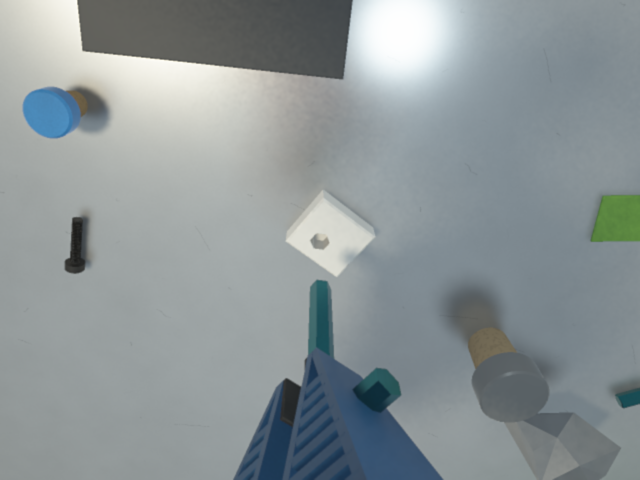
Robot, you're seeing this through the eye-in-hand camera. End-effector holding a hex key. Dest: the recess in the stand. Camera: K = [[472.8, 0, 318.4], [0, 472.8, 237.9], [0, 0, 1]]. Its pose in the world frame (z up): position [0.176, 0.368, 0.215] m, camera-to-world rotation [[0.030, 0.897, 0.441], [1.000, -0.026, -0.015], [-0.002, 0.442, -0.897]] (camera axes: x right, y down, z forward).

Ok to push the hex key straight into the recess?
Yes. It's lined up and straight, so slide it straight in.
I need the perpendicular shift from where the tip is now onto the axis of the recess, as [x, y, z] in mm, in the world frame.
[0.1, -0.3, 0.0]
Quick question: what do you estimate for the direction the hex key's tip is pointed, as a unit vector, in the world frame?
[0.00, 0.00, -1.00]
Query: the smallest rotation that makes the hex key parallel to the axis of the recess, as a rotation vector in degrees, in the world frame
[0, 0, 0]
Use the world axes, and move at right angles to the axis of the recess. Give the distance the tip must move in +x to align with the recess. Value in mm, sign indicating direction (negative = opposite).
0.1
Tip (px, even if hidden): (320, 287)
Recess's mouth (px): (319, 242)
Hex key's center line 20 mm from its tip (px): (320, 317)
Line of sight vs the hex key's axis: 32°
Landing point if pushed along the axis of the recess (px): (320, 241)
